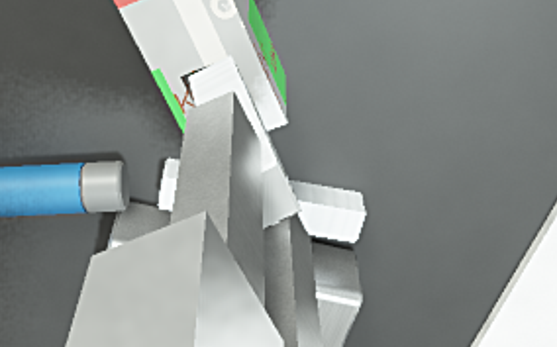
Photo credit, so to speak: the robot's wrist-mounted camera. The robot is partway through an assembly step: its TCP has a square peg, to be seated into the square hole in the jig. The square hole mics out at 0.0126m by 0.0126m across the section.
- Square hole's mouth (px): (211, 88)

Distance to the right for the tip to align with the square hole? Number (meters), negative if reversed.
-0.0022

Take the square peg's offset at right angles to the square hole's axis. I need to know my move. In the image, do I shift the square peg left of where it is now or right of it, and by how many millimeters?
Left of it, 2.2 mm

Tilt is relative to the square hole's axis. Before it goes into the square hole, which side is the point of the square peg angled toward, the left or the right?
It's angled toward the left.

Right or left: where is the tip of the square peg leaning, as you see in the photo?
left

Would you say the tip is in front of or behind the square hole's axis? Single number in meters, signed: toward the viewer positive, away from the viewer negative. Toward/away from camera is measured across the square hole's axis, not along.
0.0029

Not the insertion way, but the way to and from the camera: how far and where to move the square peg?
2.9 mm farther from the camera
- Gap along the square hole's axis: 0.0035 m
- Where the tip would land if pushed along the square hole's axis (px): (220, 79)
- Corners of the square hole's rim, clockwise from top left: (180, 76), (222, 59), (241, 99), (199, 115)
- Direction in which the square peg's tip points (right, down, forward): [-0.15, -0.45, 0.88]
